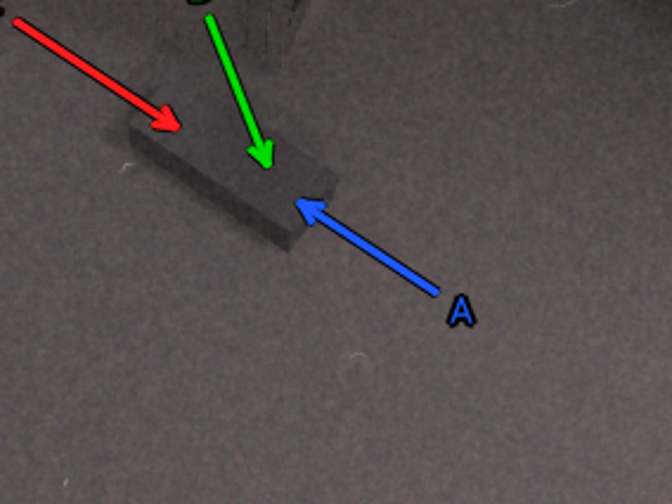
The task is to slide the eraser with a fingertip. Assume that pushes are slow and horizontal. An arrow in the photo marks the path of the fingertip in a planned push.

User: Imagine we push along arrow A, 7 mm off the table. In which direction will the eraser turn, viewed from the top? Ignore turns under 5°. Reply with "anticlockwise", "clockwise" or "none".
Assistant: none
